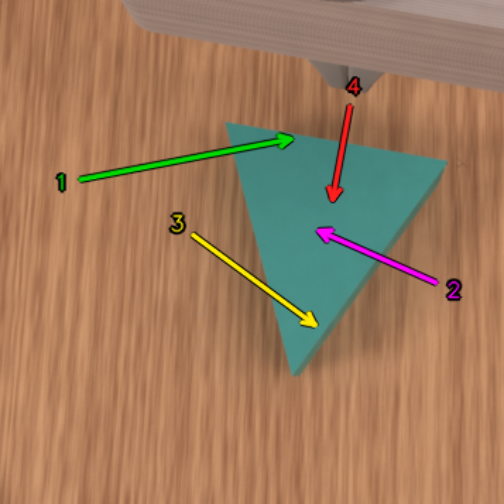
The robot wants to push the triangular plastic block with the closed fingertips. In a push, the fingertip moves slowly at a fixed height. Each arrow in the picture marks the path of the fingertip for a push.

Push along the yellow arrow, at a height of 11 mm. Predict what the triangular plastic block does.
It slides, and turns counterclockwise by about 25° (seen from above).
